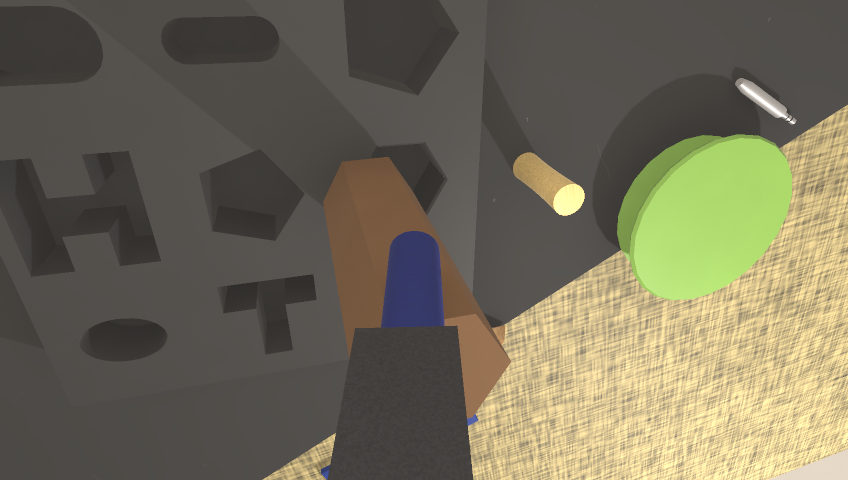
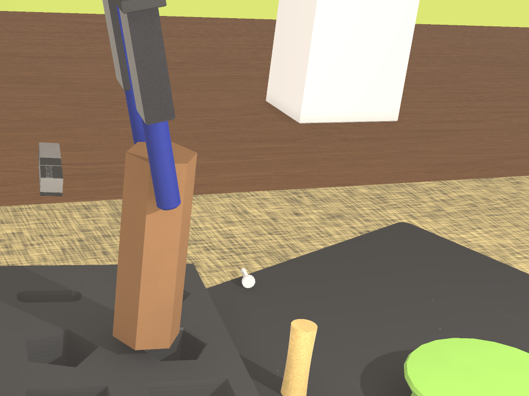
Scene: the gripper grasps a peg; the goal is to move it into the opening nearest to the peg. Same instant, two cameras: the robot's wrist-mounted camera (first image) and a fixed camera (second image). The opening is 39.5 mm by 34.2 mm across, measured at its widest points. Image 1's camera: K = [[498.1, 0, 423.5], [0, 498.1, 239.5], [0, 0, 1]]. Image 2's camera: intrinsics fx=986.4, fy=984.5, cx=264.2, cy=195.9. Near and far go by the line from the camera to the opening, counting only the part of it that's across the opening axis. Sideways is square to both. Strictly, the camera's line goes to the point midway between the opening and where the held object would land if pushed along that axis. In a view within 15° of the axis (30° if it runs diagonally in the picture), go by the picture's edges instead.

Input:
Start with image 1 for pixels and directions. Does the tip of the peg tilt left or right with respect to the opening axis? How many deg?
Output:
Right, 1 deg
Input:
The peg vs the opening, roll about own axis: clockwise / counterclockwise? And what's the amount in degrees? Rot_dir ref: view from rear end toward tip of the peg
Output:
Counterclockwise, 1 deg
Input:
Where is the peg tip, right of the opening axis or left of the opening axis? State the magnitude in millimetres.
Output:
Left, 15 mm
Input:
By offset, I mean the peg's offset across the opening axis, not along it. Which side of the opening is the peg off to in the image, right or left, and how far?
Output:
Left, 15 mm
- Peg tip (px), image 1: (368, 196)
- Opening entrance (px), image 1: (402, 183)
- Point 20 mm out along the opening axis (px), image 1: (412, 201)
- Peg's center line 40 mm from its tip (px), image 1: (385, 241)
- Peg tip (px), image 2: (146, 334)
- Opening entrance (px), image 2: (172, 343)
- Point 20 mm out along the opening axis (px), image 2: (176, 312)
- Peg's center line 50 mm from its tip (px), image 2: (153, 253)
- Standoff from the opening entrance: 8 mm
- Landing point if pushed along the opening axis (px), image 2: (145, 345)
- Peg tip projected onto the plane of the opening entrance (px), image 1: (366, 189)
